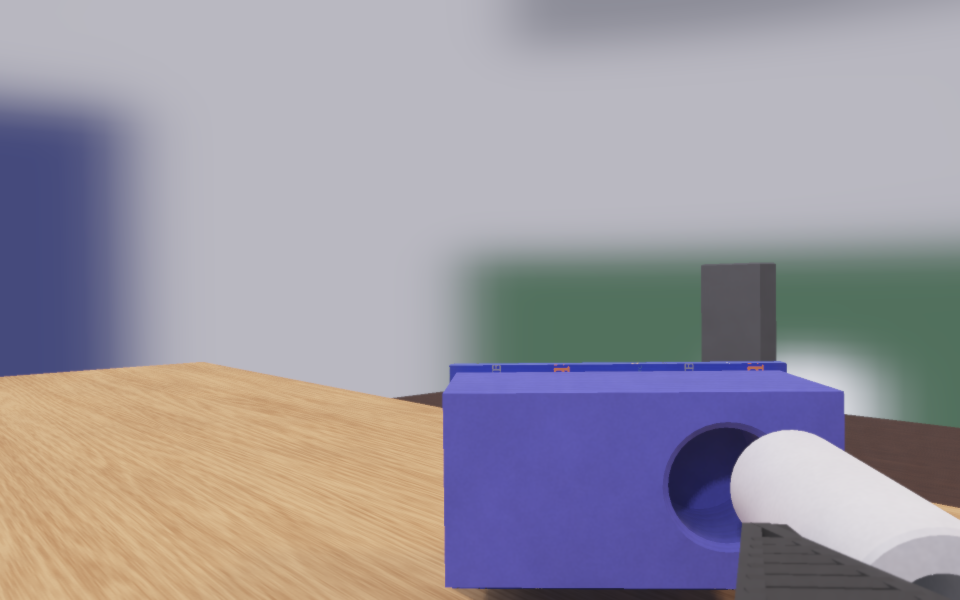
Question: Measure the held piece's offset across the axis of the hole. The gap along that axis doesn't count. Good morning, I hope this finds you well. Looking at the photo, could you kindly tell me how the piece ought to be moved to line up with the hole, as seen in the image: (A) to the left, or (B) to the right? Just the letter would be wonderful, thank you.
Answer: A

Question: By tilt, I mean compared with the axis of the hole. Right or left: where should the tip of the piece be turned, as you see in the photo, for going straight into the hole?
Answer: left

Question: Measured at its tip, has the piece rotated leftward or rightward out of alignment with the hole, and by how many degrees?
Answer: Rightward, 4°

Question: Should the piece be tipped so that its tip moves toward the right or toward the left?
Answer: Its tip should move toward the left.

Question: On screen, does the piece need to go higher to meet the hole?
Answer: No

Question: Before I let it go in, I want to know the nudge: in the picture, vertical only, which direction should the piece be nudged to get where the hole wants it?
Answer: Down
